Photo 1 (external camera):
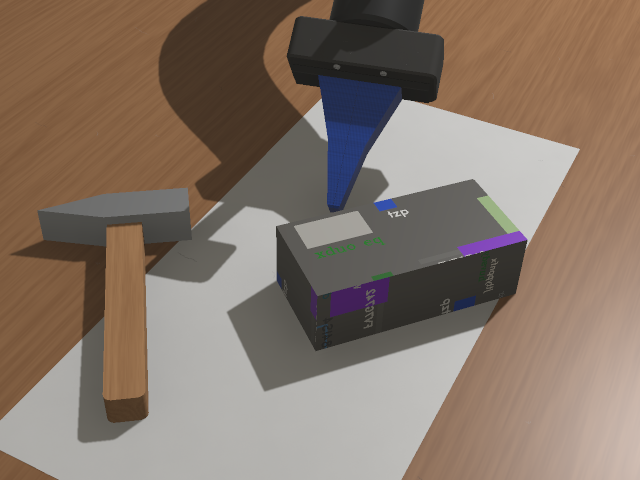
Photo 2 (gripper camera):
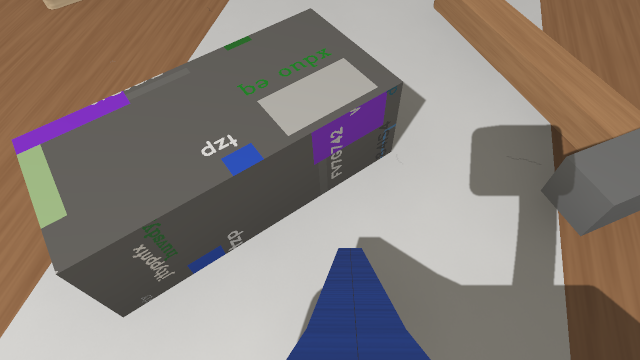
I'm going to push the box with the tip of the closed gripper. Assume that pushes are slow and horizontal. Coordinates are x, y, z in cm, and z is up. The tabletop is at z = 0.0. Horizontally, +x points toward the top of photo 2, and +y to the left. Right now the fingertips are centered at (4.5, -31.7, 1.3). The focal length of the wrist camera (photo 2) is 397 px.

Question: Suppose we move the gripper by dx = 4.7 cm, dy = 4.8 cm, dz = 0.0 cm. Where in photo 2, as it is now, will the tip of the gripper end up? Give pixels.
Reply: (242, 171)

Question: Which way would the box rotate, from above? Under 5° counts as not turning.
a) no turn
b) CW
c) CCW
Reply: a
